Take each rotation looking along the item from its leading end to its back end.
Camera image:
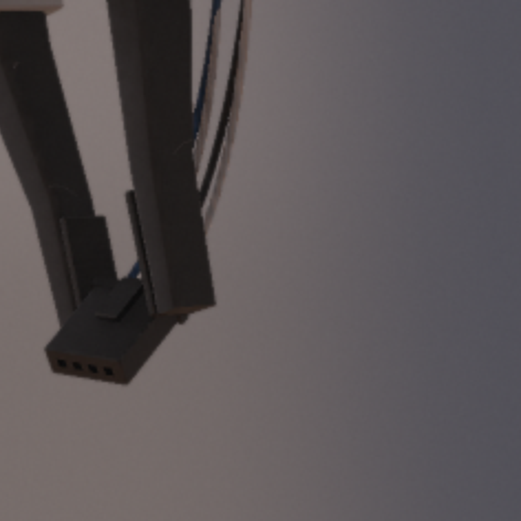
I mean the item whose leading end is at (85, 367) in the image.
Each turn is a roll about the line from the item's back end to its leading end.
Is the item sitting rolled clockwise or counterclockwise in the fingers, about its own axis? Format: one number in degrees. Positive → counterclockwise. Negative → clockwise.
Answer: -26
